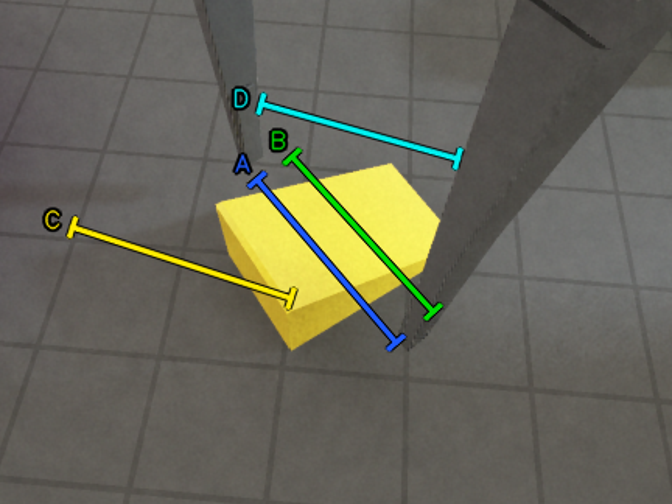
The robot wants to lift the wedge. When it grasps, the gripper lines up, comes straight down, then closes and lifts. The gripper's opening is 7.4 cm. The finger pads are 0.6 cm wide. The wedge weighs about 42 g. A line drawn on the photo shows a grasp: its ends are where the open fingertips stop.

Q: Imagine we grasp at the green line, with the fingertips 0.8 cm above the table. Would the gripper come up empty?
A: No
